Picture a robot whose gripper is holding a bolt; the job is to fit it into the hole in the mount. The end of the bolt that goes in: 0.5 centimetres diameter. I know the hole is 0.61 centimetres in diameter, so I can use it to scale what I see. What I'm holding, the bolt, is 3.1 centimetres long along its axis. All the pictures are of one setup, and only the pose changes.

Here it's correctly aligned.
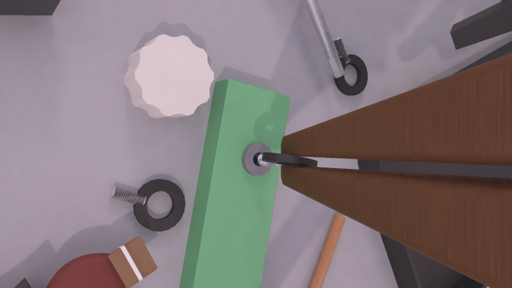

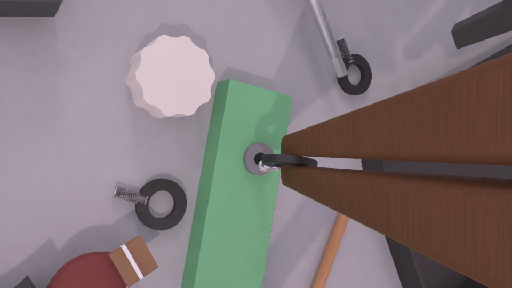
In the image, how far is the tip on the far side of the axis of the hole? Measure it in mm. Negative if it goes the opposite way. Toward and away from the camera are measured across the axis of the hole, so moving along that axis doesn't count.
-0.1
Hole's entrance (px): (260, 159)

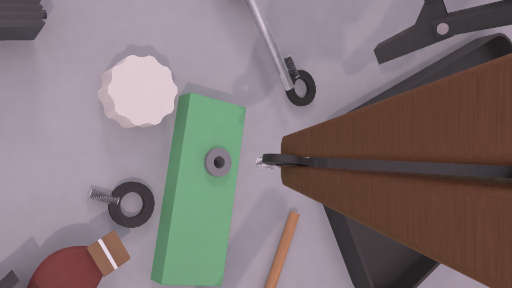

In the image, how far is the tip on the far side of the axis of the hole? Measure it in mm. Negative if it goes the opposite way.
-1.0

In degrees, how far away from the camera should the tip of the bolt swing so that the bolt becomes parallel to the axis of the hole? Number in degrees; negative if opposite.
0
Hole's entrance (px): (219, 162)

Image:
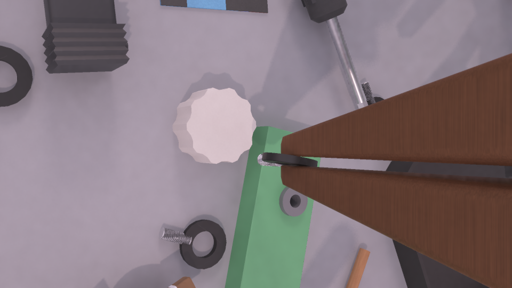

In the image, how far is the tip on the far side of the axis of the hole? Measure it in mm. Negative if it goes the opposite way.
-24.2

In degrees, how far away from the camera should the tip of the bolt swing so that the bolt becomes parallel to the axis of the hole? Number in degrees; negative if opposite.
0
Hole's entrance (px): (295, 201)

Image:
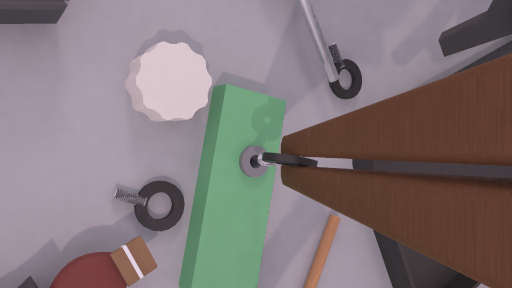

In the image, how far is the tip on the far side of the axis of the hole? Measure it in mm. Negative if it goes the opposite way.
-2.4

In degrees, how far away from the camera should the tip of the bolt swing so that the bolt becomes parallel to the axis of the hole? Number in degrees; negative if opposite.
0
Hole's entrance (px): (255, 161)

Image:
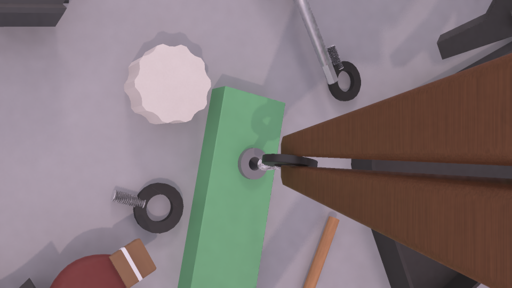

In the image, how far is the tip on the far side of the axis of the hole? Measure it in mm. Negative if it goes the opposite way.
-2.2
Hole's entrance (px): (254, 163)

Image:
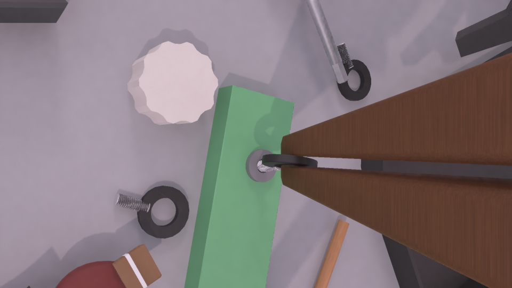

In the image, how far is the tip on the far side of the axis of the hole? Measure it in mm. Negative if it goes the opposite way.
-1.6

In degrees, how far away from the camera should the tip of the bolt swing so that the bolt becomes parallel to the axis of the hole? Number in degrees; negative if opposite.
0
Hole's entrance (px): (263, 165)

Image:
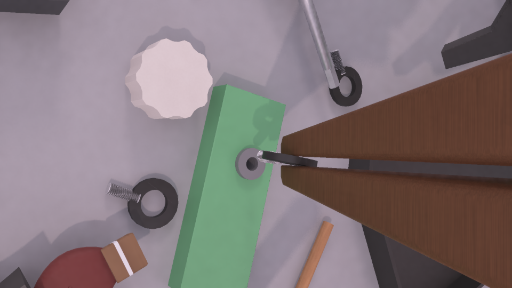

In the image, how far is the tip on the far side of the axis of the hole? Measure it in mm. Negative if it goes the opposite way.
-1.4

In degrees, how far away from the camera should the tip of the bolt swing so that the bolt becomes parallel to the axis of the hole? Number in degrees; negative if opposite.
1
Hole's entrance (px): (252, 163)
